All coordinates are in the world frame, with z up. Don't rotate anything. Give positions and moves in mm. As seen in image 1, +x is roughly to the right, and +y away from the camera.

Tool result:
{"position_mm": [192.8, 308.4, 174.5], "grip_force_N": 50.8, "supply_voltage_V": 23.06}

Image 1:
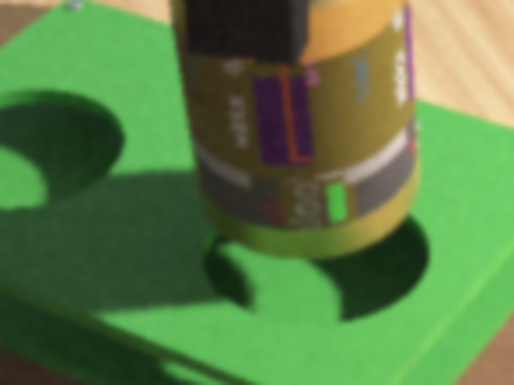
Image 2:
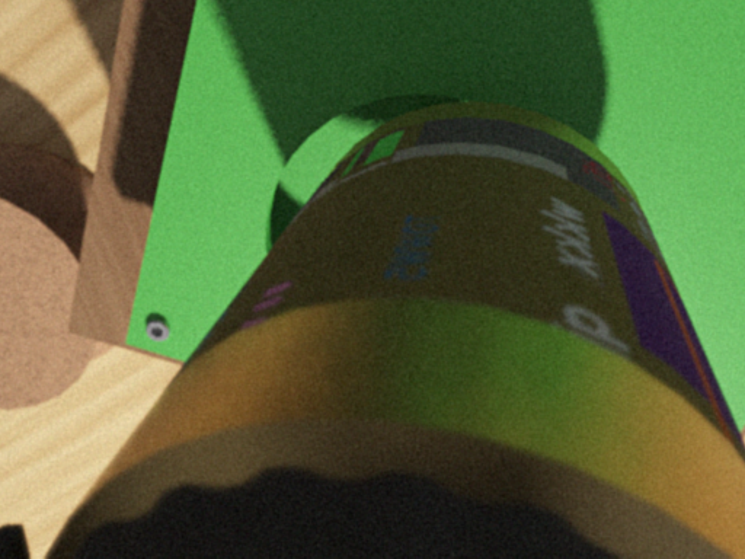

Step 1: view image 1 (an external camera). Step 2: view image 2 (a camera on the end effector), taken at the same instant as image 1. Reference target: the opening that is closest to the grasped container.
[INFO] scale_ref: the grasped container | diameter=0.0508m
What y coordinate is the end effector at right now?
308.4 mm
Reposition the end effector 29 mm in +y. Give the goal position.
[192.8, 337.4, 174.5]
